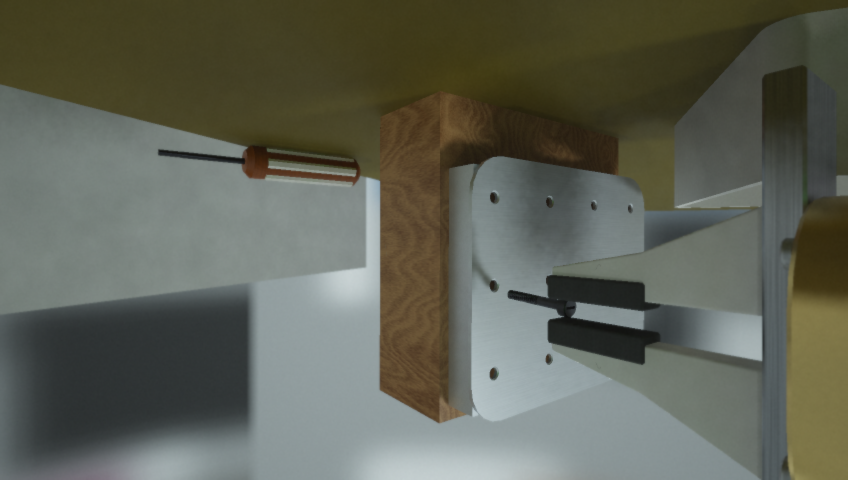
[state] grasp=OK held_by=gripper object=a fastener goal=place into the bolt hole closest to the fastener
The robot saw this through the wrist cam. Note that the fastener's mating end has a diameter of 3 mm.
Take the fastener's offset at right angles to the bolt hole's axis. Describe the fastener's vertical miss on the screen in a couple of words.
Too far down

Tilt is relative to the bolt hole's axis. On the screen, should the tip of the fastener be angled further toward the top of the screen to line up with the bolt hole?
No

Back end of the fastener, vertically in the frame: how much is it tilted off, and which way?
3°, down
